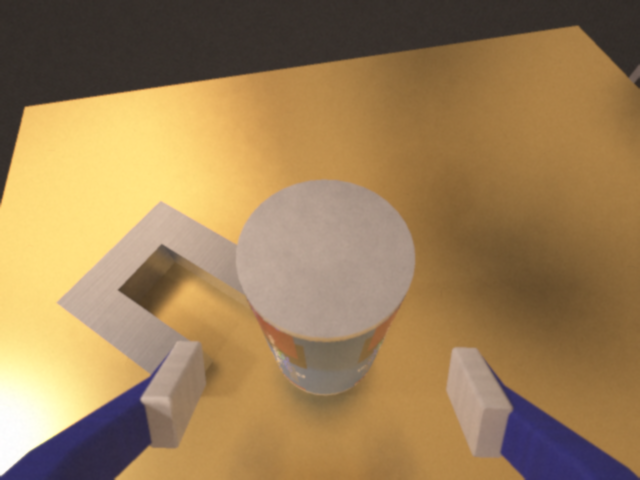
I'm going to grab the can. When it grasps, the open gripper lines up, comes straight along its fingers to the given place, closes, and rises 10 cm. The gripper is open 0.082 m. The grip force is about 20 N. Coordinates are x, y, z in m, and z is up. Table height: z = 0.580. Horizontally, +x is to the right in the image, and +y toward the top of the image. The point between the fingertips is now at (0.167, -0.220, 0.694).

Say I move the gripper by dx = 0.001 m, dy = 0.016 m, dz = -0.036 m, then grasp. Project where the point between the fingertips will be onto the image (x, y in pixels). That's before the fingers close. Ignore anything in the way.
(326, 346)

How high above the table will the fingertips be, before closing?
0.078 m

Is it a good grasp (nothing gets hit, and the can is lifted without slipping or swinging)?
No
